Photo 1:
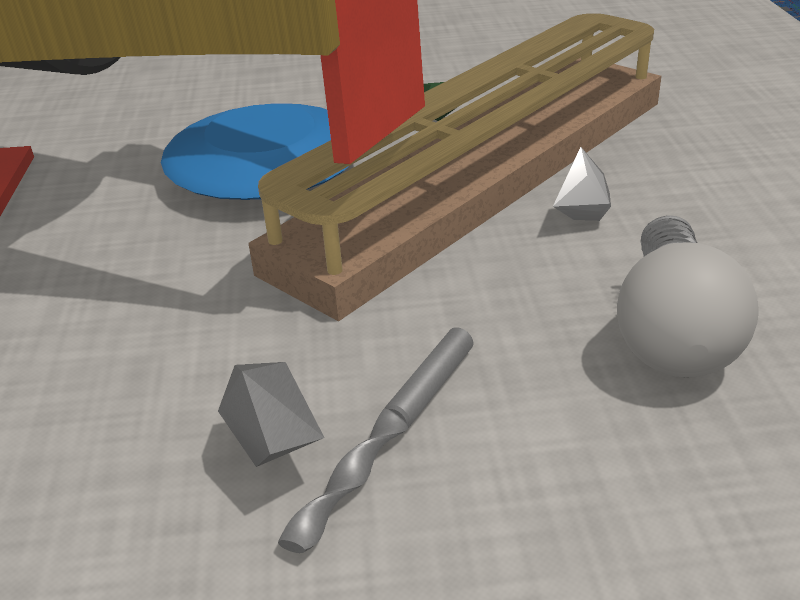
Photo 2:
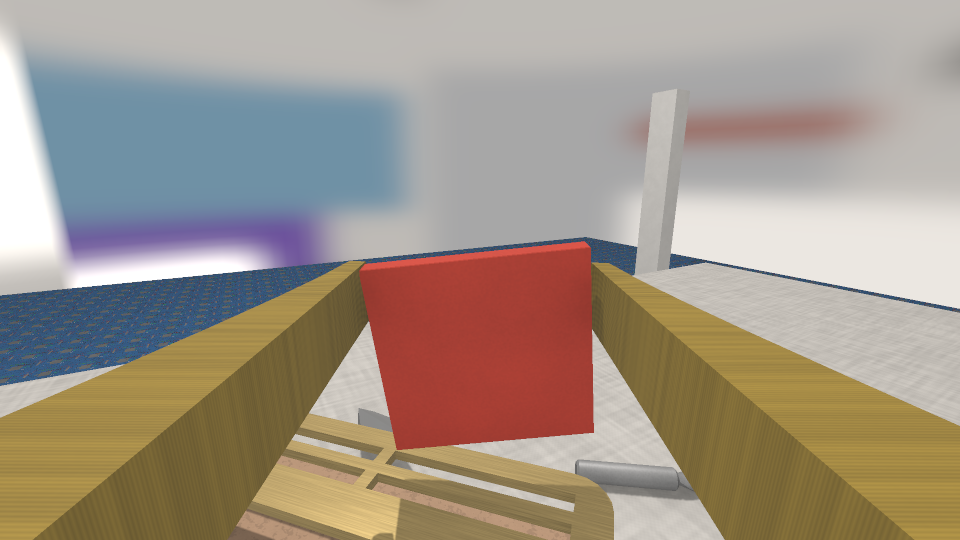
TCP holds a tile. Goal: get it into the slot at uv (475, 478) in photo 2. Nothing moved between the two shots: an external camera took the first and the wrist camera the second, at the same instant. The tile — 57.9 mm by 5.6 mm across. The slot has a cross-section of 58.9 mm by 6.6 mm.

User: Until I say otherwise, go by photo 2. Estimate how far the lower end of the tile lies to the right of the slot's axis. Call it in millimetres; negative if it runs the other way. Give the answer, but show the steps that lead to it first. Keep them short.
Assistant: Leading end at [494, 435], slot at [475, 478]
Gap along the axis ≈ 14.1 mm
Pushed straight in, it lands at [493, 475]
Its miss has a component of 17.8 px right
Scale that way ≈ 3.27 px/mm
Offset = 17.8 / 3.27 = 5.4 mm
=> 5.4
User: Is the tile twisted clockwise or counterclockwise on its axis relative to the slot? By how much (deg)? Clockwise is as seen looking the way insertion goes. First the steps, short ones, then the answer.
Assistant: Across its leading end, its midline runs from [398, 443] to [591, 426]
Matched to the slot, that would run from [408, 422] to [594, 449]
So it's rolled about 18° counterclockwise
=> counterclockwise, 18 deg
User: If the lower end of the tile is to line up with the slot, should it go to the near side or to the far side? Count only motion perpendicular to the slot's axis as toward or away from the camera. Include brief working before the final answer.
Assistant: Photo 2: leading end at [494, 435], slot at [475, 478]
Photo 1: leading end at [382, 132], slot at [388, 163]
Let g be the gap along the axis, d the offset away from photo 2's camera, and s the offset to the right in photo 2
s ≈ 5.5 mm
In photo 2 it looks 11.4 mm out along the axis: 0.76 g + 0.65 d - 0.02 s = 11.4
In photo 1 it looks 9.9 mm out along the axis: 0.89 g - 0.21 d - 0.41 s = 9.9
Solving: g = 14.0 mm, d = 1.4 mm
=> near side
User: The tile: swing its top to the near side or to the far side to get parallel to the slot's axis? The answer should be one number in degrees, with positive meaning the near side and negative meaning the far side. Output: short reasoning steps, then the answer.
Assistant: If it were straight, the tile would be seen about 54° from end-on
It's seen about 49° from end-on
Its top leans 54 - 49 = 5° to the near side, so its leading end points to the far side
=> -5
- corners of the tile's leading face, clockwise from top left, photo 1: [333, 163], [410, 106], [425, 106], [350, 164]
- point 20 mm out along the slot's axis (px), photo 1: [385, 108]
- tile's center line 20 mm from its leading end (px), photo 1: [376, 71]
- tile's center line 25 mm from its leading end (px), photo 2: [485, 362]
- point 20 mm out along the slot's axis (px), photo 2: [475, 420]
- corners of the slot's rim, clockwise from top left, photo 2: [395, 450], [575, 494], [573, 512], [384, 463]
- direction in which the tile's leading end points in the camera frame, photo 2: [0.11, 0.94, 0.32]
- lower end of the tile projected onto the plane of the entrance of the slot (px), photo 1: [385, 171]
